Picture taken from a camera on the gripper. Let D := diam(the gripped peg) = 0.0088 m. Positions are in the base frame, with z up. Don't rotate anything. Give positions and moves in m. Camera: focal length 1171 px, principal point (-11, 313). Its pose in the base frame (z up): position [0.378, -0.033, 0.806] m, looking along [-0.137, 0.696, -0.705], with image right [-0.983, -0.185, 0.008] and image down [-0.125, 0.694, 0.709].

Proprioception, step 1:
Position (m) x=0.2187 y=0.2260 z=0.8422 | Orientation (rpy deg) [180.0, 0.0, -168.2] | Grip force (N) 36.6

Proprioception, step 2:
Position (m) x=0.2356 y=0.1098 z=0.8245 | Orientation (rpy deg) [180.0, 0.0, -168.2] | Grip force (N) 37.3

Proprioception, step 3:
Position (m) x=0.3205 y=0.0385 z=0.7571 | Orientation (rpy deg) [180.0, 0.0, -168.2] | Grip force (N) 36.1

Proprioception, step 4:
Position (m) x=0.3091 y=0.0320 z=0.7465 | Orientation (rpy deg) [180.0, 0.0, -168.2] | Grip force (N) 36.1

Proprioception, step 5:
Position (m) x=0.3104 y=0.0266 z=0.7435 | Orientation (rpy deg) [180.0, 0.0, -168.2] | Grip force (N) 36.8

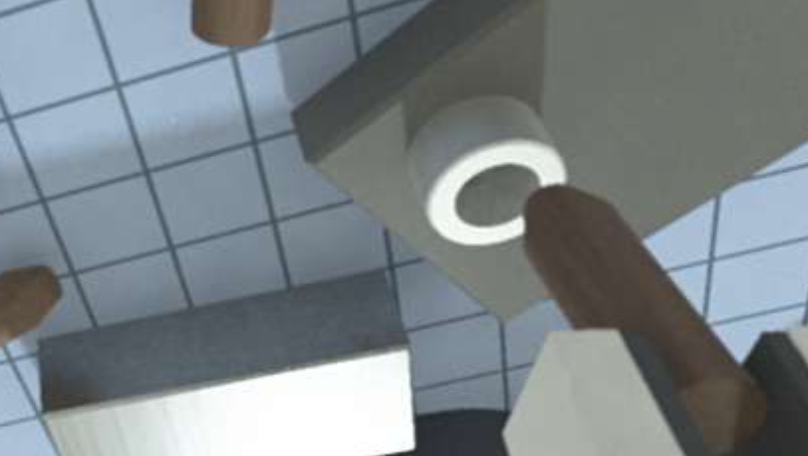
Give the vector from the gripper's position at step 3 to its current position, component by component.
x=-0.0101 y=-0.0119 z=-0.0136

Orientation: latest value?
[180.0, 0.0, -168.2]

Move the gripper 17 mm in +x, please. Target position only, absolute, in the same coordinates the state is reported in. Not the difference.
x=0.3274 y=0.0266 z=0.7435
